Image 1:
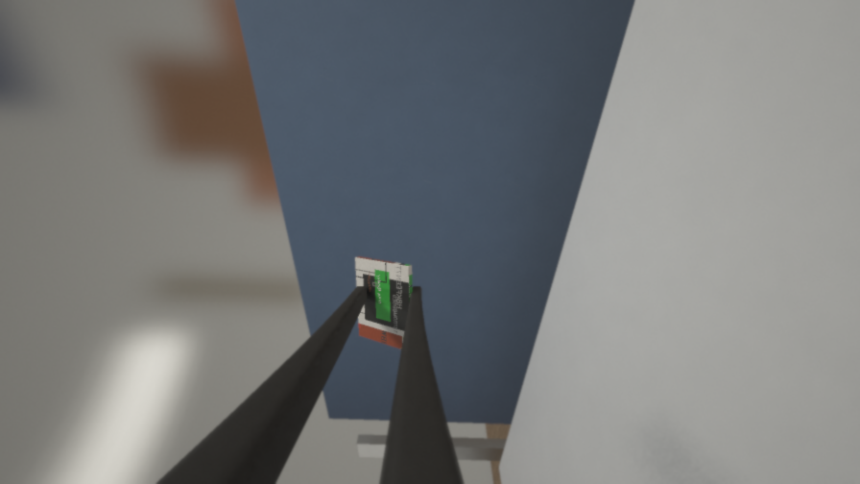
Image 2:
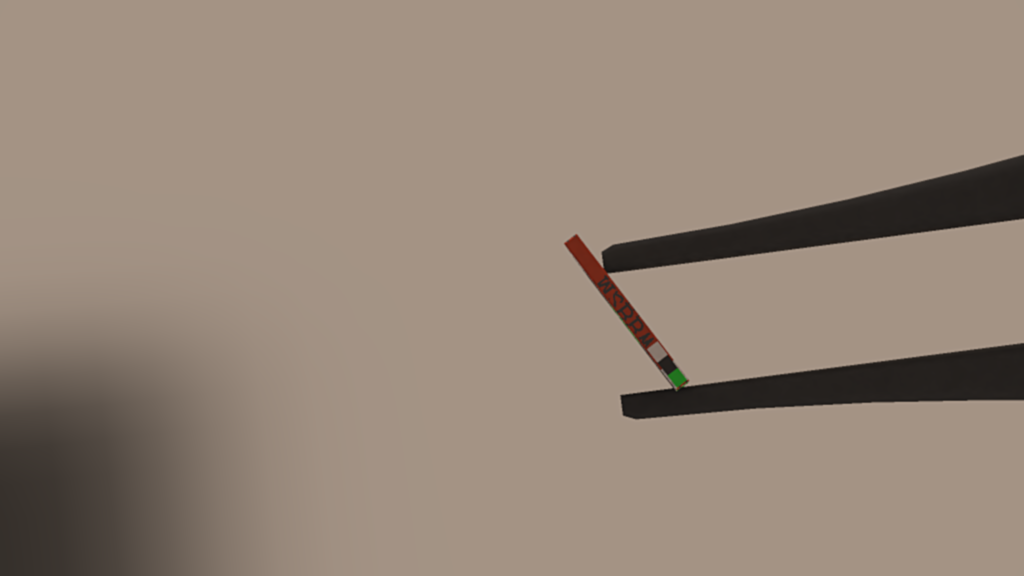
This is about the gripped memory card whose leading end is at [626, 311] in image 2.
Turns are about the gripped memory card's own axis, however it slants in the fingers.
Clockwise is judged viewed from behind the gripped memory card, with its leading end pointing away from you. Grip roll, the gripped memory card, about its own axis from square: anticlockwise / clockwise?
clockwise
